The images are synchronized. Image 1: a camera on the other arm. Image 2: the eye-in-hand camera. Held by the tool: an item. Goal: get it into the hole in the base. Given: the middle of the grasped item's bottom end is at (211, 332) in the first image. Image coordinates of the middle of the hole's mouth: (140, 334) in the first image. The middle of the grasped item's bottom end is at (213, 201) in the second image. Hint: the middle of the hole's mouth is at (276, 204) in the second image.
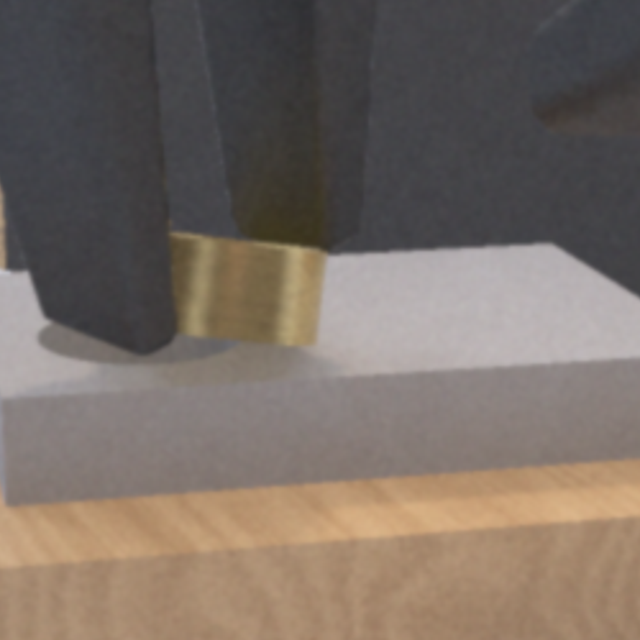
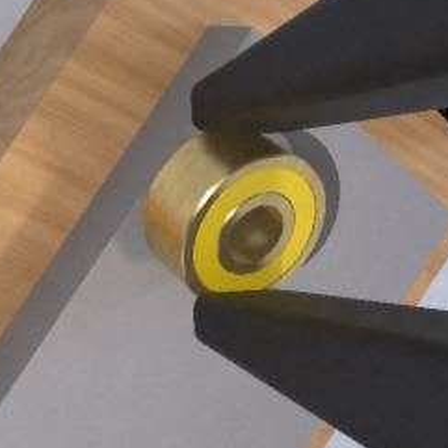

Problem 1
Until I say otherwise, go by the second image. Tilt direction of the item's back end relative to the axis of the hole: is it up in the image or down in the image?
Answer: down

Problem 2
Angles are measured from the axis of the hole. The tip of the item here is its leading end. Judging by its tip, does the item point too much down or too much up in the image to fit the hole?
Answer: up

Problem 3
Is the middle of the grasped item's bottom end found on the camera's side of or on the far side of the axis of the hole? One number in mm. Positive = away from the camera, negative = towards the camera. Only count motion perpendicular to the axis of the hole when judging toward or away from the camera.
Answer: -13.5

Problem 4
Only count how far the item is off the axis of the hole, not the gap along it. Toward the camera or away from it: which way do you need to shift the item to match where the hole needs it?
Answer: Away

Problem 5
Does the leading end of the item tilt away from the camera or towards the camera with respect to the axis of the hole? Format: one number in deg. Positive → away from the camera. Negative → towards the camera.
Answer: -9

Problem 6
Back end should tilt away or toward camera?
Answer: toward
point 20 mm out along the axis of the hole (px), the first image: (137, 171)
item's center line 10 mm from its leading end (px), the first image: (221, 246)
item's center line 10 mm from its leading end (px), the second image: (253, 232)
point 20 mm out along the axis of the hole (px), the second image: (361, 233)
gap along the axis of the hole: 3.3 mm
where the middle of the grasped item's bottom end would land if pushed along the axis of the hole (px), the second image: (202, 197)
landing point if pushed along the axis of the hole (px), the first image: (211, 360)

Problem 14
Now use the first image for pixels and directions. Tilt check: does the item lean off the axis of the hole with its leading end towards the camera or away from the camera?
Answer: towards

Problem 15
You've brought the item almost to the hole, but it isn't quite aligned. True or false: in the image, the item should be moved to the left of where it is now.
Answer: True

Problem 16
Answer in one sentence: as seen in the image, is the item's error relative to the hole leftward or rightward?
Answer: Its error is rightward.
